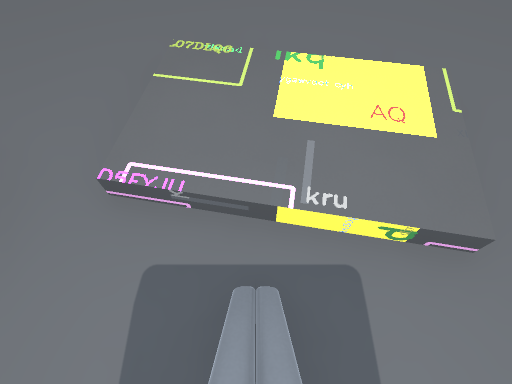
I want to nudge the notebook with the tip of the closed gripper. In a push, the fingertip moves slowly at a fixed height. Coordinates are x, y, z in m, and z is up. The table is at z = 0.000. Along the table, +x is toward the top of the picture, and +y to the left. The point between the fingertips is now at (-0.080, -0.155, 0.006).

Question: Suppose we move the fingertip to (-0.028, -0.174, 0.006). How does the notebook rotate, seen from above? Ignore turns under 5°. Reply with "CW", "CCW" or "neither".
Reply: CCW

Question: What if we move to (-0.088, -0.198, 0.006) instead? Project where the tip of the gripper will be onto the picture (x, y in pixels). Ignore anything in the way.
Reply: (407, 329)

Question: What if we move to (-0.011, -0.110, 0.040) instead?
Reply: (118, 54)
